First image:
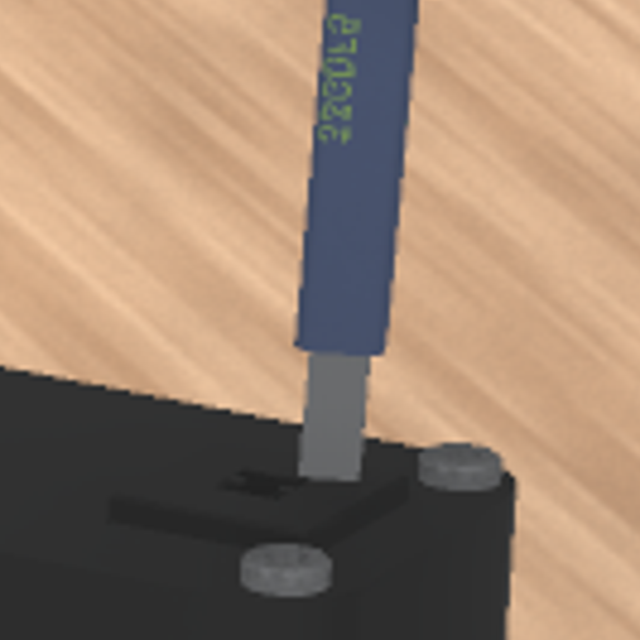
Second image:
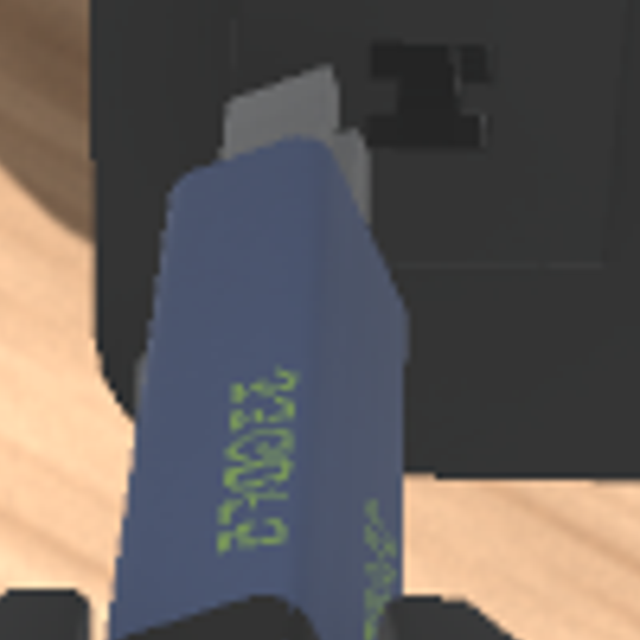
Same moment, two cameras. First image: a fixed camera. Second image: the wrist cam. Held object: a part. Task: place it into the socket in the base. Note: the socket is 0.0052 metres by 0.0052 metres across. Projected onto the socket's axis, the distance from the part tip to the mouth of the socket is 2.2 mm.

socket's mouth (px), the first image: [261, 483]
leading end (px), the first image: [329, 469]
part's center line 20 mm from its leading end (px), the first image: [351, 234]
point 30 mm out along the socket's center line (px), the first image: [281, 126]
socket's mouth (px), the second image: [428, 99]
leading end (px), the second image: [299, 126]
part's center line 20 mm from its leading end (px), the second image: [280, 369]
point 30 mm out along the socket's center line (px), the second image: [461, 491]
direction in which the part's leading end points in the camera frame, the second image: [0.04, -0.53, 0.85]
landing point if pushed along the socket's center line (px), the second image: [298, 101]
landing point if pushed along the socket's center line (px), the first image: [328, 495]

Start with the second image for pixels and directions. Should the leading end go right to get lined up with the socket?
yes

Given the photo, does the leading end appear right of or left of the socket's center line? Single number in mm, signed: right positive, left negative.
-5.7

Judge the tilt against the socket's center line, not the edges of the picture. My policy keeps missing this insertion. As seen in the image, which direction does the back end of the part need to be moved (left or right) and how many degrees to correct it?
Right, 2 degrees

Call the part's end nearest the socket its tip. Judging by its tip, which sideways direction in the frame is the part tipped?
Right

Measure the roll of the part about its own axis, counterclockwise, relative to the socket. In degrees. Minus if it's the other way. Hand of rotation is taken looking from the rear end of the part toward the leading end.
24

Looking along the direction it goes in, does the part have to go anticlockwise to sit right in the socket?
No

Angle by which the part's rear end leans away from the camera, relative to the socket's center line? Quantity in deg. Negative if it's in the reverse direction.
-1

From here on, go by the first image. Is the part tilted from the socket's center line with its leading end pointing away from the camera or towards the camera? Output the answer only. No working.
away

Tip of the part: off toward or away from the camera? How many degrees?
Away, 2°
